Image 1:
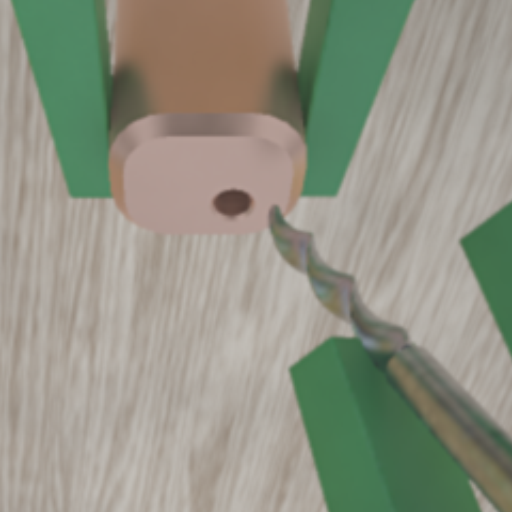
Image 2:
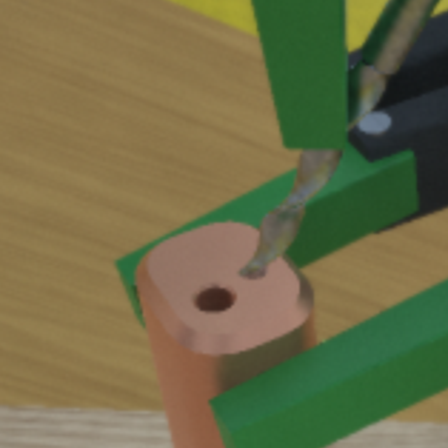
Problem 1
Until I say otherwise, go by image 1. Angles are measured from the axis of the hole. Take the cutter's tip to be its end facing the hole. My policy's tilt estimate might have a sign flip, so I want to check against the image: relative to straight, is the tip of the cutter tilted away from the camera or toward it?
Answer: The tip is tilted away from the camera.
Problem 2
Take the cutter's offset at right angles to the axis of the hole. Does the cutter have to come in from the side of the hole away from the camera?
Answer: No
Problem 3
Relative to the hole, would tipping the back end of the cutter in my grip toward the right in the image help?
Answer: No
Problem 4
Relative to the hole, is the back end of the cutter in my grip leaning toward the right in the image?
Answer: Yes
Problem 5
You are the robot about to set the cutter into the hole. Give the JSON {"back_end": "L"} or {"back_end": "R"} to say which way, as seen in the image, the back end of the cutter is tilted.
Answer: {"back_end": "R"}
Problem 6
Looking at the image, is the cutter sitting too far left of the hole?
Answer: No
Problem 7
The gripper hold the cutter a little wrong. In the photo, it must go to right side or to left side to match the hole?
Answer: Left side
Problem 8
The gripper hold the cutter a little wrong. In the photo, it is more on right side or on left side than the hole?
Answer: Right side
